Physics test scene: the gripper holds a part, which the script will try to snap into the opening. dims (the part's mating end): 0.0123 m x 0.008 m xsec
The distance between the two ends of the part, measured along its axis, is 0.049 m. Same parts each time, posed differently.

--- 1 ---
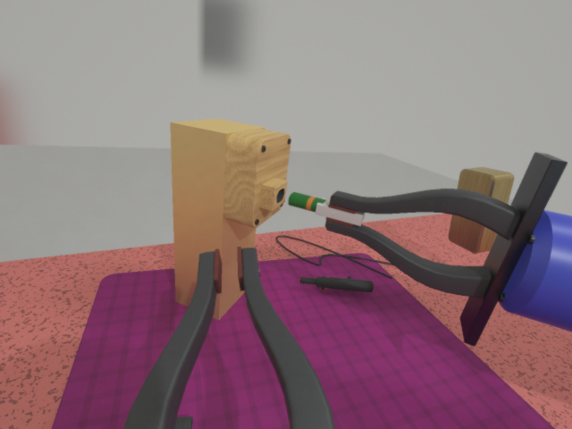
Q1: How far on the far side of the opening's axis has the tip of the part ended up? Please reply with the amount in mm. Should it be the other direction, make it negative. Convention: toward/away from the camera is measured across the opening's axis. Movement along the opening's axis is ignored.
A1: 0

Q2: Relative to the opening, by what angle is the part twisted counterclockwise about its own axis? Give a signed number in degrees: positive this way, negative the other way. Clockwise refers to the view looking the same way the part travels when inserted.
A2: 0

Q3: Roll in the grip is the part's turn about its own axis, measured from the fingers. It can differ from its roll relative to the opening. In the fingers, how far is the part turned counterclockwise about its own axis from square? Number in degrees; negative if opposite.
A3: 0

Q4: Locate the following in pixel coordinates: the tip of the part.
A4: (291, 198)

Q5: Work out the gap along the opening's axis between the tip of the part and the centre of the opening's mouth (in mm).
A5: 8 mm

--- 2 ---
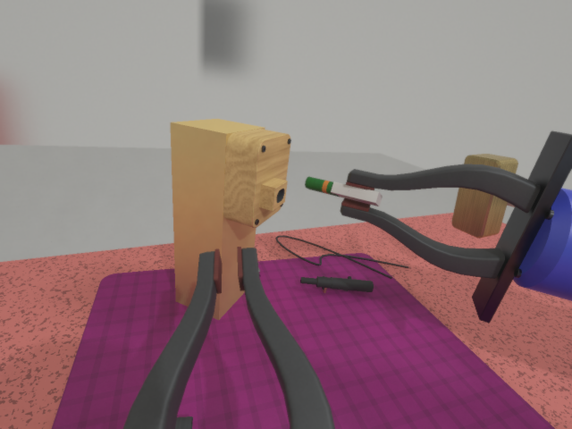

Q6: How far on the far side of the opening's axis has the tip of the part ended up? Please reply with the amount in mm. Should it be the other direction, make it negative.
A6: 8

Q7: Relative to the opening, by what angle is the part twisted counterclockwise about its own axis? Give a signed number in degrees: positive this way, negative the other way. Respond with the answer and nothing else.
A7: -25

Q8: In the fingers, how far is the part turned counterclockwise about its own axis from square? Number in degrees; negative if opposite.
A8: -25

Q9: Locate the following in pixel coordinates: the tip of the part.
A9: (308, 182)

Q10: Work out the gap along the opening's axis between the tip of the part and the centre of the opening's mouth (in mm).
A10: 15 mm

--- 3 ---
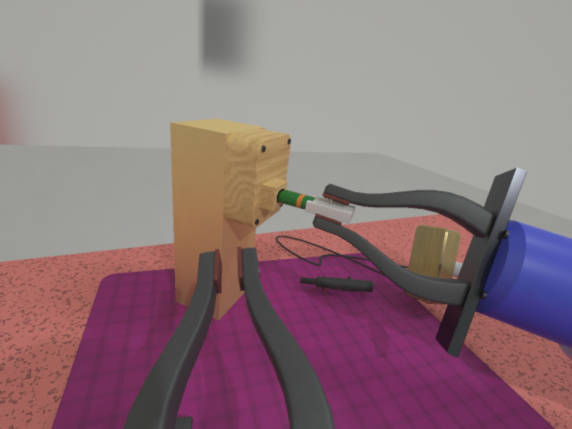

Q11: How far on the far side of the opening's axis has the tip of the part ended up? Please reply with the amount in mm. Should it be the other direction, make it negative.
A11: 0

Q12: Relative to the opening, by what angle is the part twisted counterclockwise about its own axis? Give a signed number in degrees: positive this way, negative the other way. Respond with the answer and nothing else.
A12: 0

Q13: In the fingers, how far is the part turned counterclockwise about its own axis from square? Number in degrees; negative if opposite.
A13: 26

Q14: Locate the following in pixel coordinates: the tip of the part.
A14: (282, 196)

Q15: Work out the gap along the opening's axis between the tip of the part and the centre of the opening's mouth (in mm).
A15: 1 mm

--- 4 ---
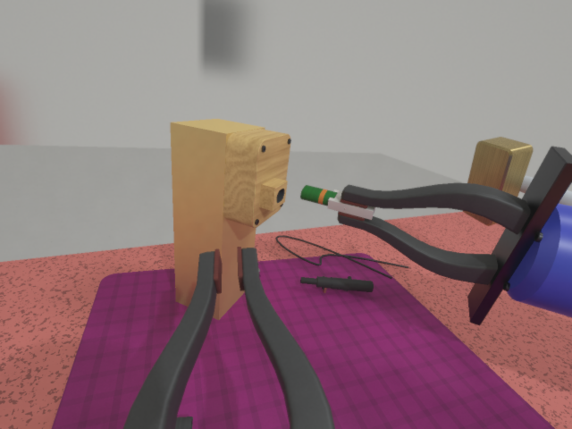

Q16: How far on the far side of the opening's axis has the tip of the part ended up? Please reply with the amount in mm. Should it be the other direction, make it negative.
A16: 7

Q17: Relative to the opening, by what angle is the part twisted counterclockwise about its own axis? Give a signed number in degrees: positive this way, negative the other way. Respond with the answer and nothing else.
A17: 14

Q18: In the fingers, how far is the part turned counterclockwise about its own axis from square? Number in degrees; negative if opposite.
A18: 3

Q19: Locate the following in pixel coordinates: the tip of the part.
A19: (303, 191)

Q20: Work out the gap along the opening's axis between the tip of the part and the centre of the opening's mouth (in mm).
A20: 13 mm

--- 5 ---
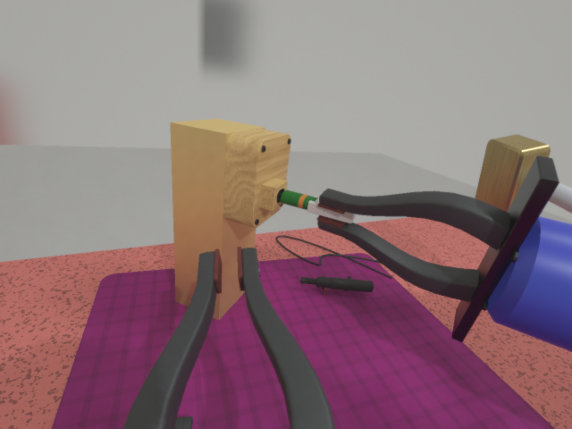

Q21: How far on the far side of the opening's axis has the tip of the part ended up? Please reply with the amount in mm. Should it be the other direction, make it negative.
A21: 0

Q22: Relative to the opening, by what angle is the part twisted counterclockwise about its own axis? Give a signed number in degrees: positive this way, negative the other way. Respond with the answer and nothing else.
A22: 0

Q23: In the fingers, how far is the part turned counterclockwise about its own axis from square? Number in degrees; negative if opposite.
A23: -15

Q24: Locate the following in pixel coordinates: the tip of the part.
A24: (283, 196)

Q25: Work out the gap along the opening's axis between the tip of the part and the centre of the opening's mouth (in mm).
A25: 2 mm

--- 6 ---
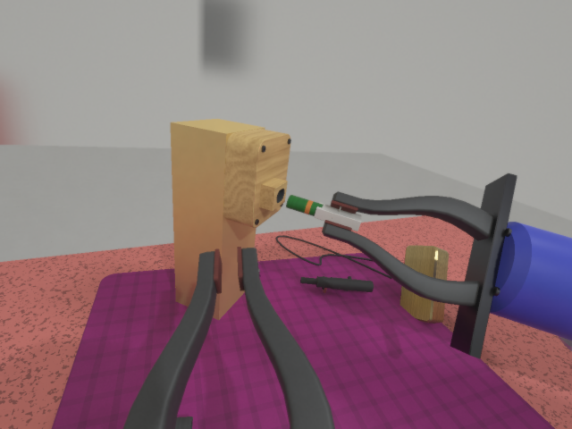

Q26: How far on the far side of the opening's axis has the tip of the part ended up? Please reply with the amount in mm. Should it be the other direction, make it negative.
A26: -1

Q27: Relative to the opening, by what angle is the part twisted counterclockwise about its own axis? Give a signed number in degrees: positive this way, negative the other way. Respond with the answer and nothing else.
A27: -5

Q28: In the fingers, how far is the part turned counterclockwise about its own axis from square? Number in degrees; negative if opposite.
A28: 31

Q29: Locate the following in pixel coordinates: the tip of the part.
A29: (288, 200)

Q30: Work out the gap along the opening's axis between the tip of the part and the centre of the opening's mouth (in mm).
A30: 7 mm

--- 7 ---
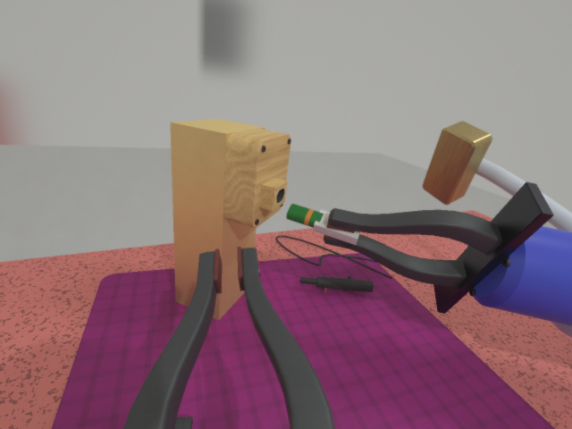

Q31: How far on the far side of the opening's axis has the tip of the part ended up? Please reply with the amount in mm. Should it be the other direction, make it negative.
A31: 2

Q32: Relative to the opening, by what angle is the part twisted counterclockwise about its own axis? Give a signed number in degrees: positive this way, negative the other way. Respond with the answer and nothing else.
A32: 25

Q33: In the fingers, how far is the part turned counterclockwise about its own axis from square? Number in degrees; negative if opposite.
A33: 3

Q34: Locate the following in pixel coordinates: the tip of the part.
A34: (289, 211)

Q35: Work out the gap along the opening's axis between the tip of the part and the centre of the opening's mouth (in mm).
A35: 8 mm

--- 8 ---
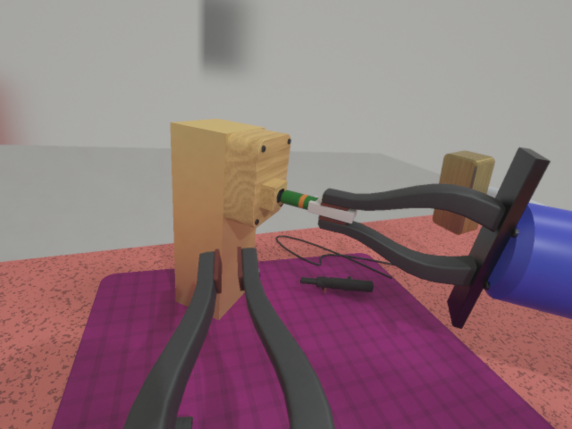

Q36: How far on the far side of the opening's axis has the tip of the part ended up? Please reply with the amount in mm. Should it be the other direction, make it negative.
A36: 0

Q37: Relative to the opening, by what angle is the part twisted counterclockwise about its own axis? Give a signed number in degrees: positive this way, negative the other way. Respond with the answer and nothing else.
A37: 0

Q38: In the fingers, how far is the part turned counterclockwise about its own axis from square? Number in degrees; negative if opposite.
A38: -5

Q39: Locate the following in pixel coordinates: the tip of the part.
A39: (284, 196)

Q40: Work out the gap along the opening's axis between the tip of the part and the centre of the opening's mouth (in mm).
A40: 3 mm
